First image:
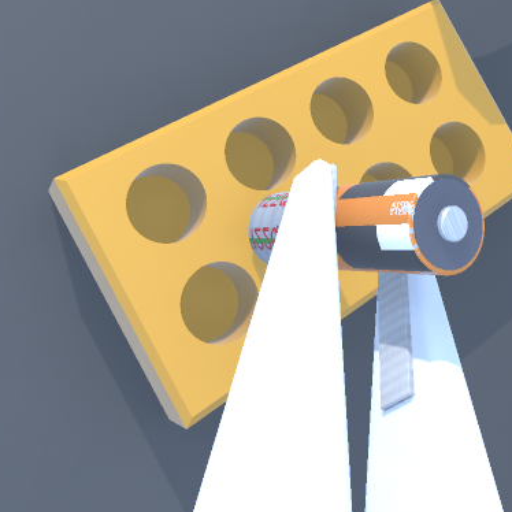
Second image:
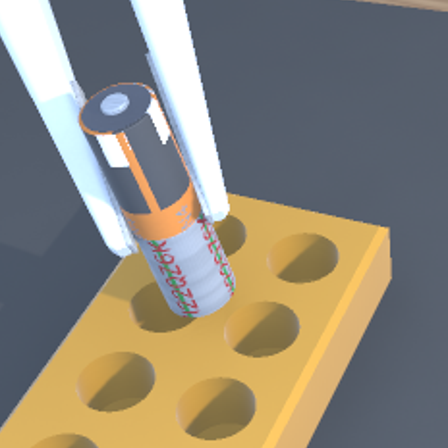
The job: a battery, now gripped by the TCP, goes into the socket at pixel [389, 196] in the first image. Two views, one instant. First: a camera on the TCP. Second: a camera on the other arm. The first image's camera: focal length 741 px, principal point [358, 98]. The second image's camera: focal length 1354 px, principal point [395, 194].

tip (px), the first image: [280, 229]
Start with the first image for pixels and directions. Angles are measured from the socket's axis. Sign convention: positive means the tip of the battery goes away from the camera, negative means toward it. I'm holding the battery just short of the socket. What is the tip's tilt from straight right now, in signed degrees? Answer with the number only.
-7
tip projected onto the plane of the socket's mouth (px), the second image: [203, 296]
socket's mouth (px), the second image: [115, 381]
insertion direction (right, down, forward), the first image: [-0.43, 0.26, 0.87]
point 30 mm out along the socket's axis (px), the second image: [86, 270]
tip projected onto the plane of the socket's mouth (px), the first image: [278, 230]
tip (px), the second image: [202, 291]
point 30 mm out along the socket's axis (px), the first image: [466, 172]
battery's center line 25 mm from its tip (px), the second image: [162, 205]
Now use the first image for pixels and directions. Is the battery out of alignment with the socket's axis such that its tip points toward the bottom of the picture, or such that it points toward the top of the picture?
up
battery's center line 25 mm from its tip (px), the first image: [351, 227]
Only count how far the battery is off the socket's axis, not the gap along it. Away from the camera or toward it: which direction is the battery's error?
Toward the camera.
